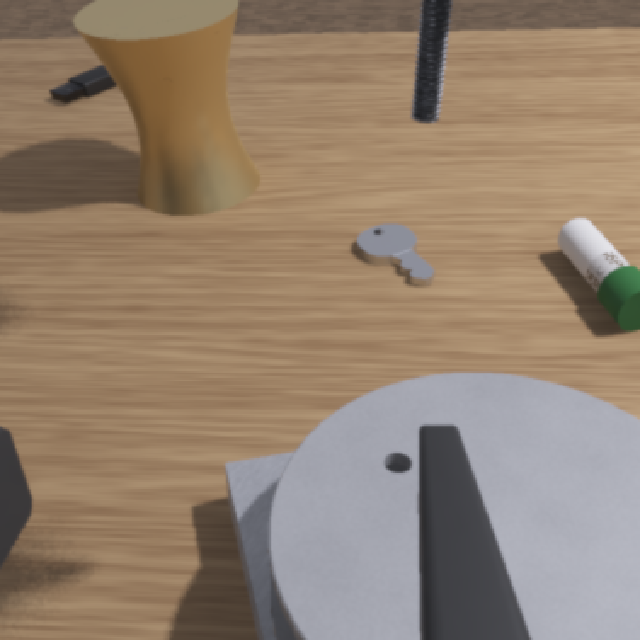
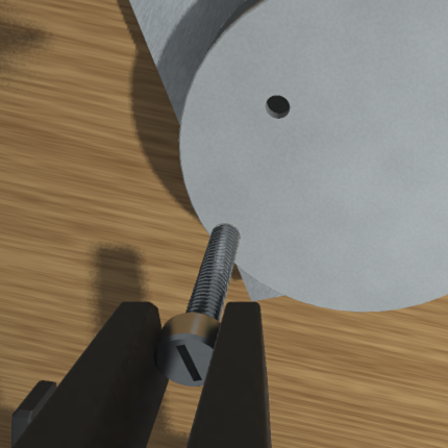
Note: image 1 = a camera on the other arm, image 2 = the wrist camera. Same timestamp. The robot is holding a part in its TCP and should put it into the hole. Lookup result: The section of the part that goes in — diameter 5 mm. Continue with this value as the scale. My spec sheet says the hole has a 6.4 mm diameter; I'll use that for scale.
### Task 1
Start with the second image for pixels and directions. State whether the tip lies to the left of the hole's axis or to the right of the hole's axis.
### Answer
left
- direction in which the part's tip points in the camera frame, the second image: [0.00, -0.59, 0.81]

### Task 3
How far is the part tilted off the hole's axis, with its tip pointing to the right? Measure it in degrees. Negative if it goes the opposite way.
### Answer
0
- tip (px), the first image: [424, 118]
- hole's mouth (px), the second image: [277, 107]
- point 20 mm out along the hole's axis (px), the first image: [405, 394]
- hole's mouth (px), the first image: [397, 462]
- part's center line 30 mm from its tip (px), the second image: [191, 356]
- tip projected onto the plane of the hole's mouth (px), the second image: [272, 75]
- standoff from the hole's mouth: 74 mm
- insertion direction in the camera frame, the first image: [-0.09, 0.75, 0.65]
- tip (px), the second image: [226, 235]

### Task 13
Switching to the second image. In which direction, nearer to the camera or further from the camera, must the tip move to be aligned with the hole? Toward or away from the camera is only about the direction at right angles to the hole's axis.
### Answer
further

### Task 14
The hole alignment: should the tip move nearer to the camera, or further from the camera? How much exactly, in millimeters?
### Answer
further, 8 mm
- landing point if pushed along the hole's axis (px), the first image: [391, 436]
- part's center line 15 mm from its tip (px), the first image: [434, 24]
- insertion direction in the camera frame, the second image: [0.00, -0.59, 0.81]

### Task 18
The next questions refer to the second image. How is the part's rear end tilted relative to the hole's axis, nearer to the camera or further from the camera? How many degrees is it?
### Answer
0°

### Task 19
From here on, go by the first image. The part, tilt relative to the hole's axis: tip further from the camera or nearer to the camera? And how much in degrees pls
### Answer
0°

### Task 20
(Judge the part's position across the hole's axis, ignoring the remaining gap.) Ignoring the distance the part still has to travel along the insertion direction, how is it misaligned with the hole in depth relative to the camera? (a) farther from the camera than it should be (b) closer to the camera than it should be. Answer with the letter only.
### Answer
a

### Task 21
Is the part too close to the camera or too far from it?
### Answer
Too far
